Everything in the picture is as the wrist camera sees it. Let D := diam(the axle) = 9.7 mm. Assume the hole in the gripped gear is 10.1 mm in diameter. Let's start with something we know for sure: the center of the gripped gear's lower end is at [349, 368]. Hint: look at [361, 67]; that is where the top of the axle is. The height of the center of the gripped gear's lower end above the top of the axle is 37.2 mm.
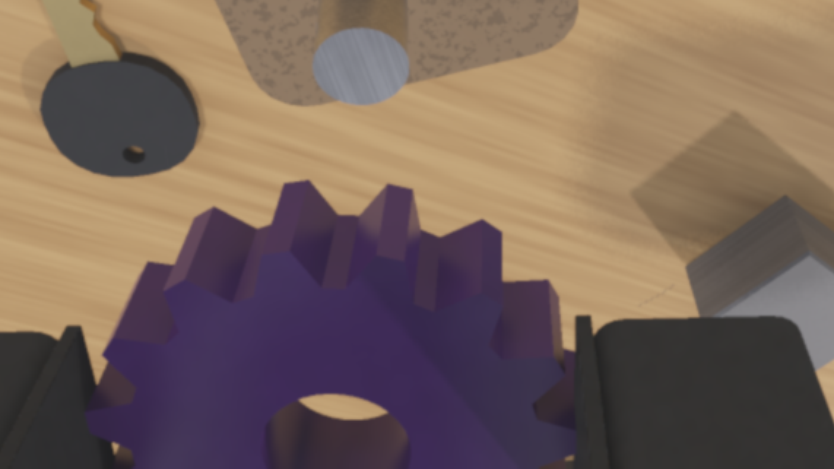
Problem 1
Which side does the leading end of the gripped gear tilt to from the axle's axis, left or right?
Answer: right

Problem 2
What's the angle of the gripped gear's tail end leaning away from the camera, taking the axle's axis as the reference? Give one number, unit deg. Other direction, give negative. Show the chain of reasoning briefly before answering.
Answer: If it were straight, the gripped gear would be seen about 52° from end-on
It's seen about 43° from end-on
Its tail end leans 52 - 43 = 9° toward the camera, so its leading end points away from the camera
Answer: -9

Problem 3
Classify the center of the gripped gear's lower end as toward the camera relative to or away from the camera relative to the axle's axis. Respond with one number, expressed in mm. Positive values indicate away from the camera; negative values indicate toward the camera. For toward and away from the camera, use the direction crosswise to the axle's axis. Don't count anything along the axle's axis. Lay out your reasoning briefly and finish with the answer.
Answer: Leading end at [349, 368], axle at [361, 67]
Gap along the axis ≈ 37.2 mm
Pushed straight on, it lands at [360, 67]
Its miss has a component of 0.3 px toward the camera
Scale that way ≈ 7.97 px/mm
Offset = 0.3 / 7.97 = 0.0 mm
Answer: 0.0

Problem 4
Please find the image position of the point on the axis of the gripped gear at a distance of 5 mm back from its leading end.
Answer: [341, 419]

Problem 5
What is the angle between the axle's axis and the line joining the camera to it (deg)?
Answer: 37°

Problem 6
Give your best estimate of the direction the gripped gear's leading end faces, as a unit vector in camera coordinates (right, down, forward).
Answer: [0.00, -0.46, 0.89]

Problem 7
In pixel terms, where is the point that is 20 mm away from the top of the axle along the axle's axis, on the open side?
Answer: [356, 205]

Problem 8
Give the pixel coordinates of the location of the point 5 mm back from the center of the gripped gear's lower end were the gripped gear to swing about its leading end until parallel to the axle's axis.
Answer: [347, 427]
